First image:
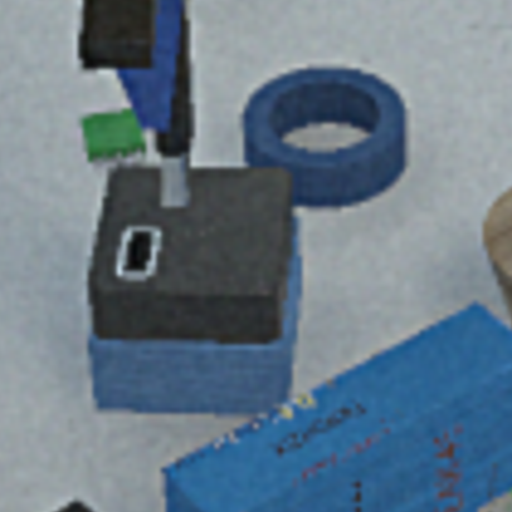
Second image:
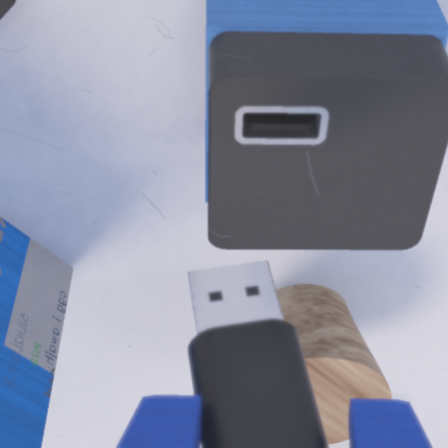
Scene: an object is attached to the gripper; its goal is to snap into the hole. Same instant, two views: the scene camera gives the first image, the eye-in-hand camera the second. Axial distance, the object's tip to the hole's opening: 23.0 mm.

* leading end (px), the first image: (177, 192)
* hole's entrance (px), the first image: (138, 252)
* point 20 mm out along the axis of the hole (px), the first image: (130, 175)
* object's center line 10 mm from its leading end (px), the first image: (175, 147)
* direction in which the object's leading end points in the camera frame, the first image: [0.08, 0.88, 0.48]
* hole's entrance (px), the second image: (281, 125)
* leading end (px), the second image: (228, 274)
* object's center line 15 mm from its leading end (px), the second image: (245, 356)
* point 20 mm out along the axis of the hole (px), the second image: (291, 209)
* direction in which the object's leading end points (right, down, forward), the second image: [-0.17, -0.67, 0.72]
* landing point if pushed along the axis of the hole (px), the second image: (225, 175)
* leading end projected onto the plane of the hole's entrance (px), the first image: (186, 282)

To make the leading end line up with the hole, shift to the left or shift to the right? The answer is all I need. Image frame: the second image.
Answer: right

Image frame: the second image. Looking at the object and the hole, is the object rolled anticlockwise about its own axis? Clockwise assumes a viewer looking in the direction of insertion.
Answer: yes

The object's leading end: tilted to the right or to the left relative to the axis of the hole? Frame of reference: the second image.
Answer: left

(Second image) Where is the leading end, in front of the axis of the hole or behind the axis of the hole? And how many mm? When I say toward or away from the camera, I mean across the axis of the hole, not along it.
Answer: 9.7 mm behind

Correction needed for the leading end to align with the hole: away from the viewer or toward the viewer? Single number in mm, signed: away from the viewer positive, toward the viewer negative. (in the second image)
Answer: -9.7

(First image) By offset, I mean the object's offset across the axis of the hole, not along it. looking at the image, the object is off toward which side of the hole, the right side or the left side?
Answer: the right side

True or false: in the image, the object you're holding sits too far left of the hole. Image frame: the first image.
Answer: False
